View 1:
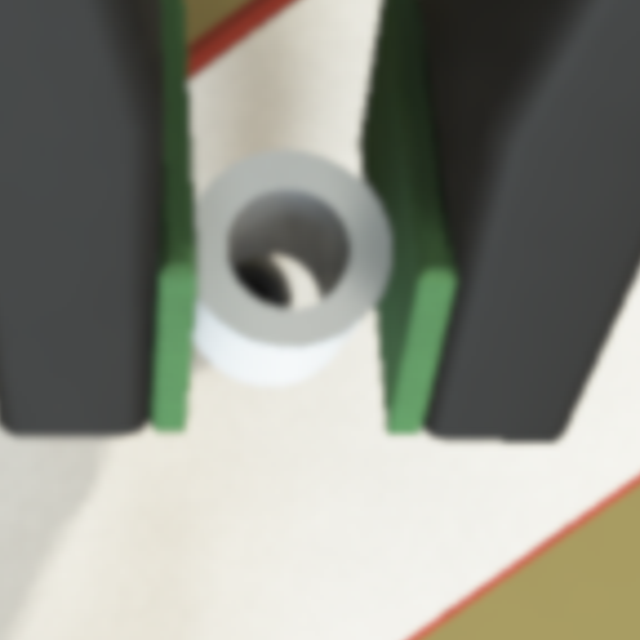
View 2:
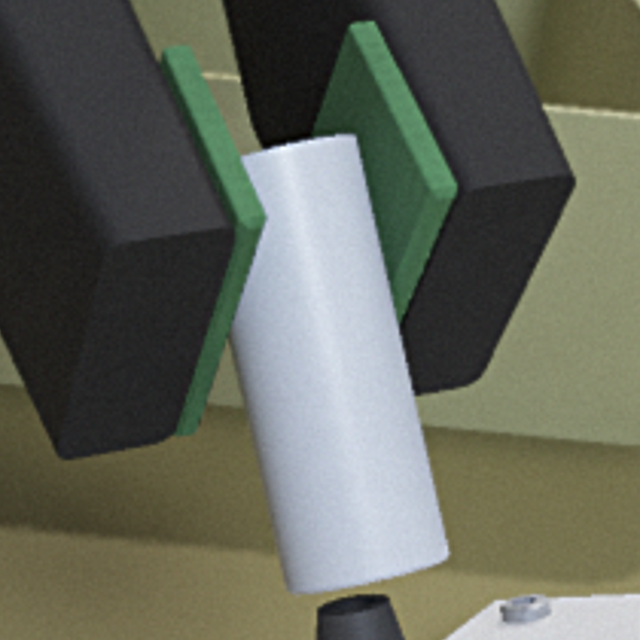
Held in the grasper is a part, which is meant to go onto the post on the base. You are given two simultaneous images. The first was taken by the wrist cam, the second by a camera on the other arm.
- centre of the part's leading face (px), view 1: (268, 303)
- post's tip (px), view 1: (246, 300)
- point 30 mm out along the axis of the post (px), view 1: (250, 327)
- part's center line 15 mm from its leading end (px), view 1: (277, 278)
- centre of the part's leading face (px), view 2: (368, 576)
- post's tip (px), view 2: (352, 604)
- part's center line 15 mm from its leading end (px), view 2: (320, 367)
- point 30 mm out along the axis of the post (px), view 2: (275, 179)
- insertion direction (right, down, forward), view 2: [0.19, 0.95, 0.26]
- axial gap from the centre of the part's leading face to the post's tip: 1.7 mm
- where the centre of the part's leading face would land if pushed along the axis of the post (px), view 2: (372, 599)
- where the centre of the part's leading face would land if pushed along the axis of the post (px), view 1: (268, 302)

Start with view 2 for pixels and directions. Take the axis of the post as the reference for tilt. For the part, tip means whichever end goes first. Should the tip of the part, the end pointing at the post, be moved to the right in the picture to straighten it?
No

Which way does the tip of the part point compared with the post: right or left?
Right

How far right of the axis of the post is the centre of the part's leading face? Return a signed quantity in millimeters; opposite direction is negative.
1.4

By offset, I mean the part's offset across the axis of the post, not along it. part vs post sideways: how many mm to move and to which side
1.4 mm, left

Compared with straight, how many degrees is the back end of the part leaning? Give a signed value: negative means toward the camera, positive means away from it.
+9°

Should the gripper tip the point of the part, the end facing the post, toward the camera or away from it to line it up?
Away from it

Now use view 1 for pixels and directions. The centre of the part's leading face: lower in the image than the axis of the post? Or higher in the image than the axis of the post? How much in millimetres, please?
0.1 mm lower

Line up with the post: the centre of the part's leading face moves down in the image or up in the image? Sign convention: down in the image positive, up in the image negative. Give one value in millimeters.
-0.1
